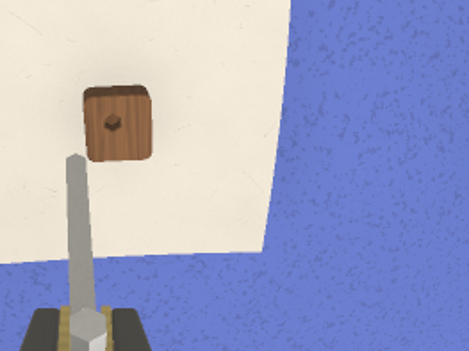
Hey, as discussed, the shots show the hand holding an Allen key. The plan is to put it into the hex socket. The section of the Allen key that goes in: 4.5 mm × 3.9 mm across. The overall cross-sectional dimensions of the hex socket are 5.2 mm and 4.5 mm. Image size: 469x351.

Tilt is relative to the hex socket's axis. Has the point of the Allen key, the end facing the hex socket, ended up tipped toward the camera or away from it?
Toward the camera
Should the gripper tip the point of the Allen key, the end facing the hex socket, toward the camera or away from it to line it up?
Away from it
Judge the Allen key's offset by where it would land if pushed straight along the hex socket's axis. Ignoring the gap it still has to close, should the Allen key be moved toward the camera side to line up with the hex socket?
No
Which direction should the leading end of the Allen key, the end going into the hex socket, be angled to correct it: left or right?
right
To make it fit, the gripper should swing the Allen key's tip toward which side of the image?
Right
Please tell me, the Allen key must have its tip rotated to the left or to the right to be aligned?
To the right.
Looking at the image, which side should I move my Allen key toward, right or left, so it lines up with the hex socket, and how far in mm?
Right, 8.8 mm
